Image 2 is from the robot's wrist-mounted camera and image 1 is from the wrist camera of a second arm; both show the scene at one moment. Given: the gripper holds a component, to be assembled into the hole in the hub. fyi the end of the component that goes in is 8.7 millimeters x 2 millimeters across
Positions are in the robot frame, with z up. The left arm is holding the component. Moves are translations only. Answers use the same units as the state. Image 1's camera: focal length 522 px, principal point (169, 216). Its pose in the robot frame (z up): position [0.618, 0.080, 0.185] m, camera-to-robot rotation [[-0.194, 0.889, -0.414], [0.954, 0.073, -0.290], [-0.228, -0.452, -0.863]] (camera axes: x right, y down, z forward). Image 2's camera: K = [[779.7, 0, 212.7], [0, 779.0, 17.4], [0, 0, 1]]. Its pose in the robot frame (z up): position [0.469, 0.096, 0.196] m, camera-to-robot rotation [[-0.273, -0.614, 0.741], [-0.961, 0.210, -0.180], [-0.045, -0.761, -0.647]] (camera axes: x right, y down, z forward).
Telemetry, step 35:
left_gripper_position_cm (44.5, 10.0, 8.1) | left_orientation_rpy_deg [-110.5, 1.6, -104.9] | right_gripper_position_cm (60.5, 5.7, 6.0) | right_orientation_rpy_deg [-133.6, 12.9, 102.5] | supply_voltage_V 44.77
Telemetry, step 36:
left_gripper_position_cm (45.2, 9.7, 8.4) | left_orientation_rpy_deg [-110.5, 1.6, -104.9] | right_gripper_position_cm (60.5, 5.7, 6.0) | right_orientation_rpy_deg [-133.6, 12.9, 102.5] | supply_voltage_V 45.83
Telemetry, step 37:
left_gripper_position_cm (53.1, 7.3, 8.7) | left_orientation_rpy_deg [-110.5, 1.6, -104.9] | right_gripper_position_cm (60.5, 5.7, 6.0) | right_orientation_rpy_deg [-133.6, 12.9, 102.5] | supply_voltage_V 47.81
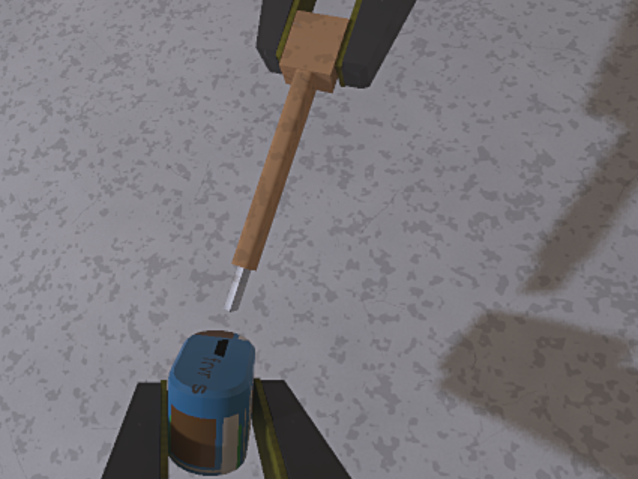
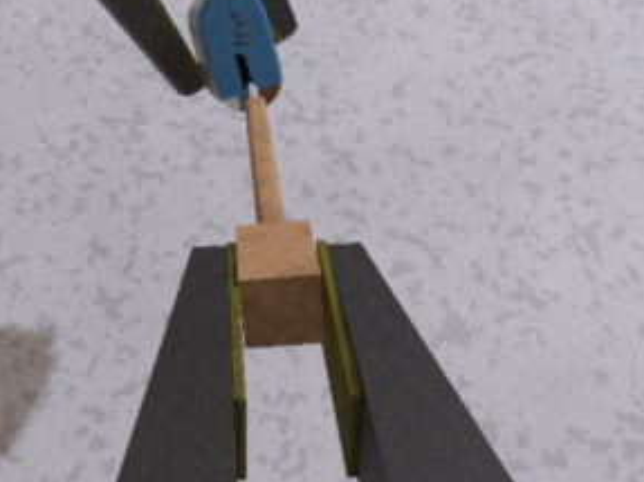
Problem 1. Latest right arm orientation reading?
[-133.6, 12.9, 102.5]

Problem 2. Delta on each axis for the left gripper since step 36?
(7.9, -2.4, 0.3)
